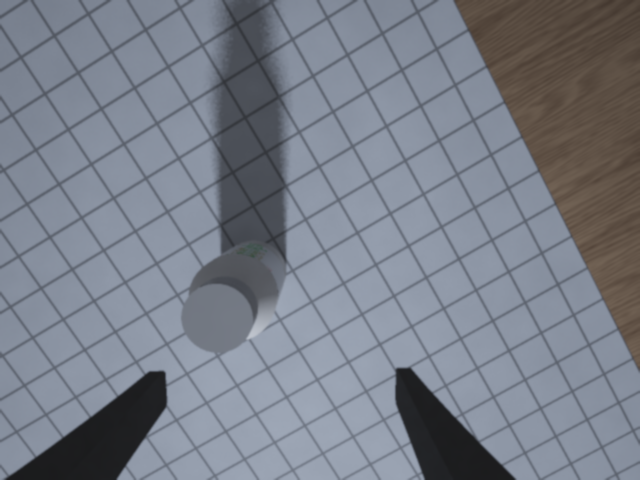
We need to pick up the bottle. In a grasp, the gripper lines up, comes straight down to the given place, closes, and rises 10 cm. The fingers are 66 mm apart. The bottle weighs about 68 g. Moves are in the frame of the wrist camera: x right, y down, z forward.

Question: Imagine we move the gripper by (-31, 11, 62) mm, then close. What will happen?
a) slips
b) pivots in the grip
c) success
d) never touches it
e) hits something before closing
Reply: d

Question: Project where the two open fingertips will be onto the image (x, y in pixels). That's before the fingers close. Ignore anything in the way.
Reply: (158, 354) and (300, 352)

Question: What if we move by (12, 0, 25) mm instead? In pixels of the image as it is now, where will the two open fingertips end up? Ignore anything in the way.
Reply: (231, 357) and (414, 355)

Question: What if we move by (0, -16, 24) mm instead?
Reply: (195, 314) and (381, 312)

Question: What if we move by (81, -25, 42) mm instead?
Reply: (410, 282) and (571, 281)
